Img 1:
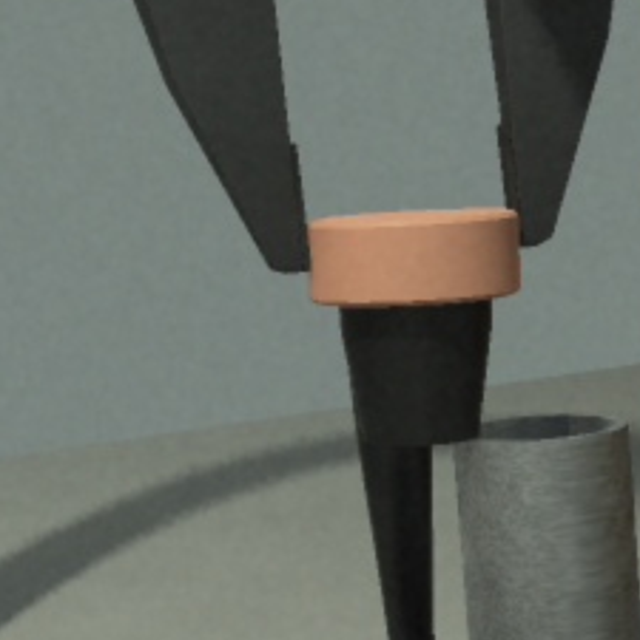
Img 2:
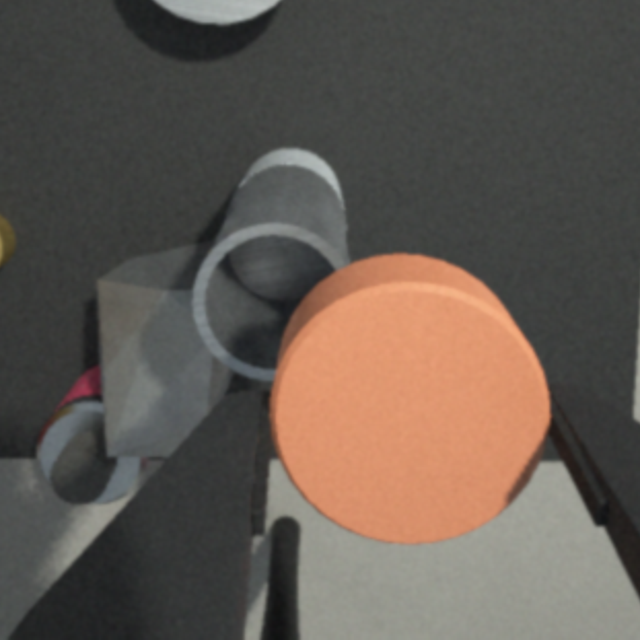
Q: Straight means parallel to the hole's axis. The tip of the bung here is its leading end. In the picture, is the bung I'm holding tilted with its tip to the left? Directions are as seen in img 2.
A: No
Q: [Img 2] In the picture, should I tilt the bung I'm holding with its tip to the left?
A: Yes
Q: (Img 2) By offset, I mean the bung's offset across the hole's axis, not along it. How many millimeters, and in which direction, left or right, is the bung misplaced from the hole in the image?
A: 24 mm, right
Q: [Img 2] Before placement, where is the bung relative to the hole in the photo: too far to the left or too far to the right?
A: It's too far to the right.
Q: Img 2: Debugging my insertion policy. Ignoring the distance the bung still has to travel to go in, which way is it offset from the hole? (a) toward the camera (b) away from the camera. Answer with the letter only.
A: b
